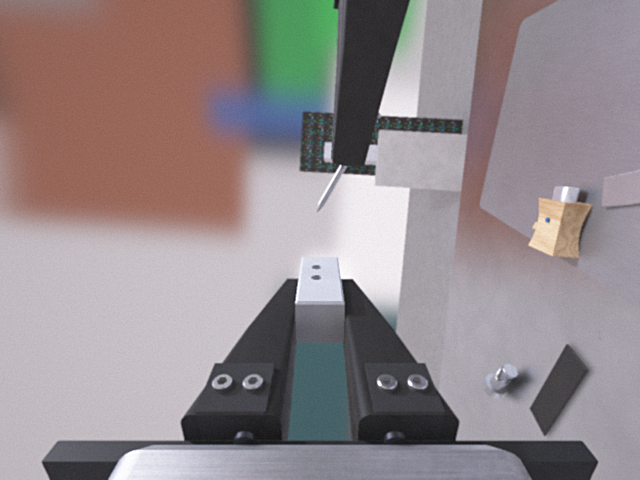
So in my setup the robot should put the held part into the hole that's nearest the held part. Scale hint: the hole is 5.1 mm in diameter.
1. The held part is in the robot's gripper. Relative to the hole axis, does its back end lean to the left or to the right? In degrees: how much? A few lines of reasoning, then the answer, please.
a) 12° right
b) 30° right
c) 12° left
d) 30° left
Tip at [316, 212]
20 mm back along its center line: [339, 172]
If it were straight, that would be at [316, 165]
The difference has a component of 23.9 px to the right
At about 2.36 px/mm, that's 23.9 / 2.36 = 10.1 mm
Its back end leans asin(10.1 / 20) = 30° that way, so its tip points to the left
Answer: b
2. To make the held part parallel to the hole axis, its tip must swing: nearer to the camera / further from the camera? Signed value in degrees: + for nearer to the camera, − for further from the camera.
-14
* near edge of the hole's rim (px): [316, 269]
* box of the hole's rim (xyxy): [311, 265, 322, 269]
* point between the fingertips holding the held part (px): [346, 164]
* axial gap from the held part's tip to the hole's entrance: 27.7 mm
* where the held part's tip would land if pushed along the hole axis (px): [316, 270]
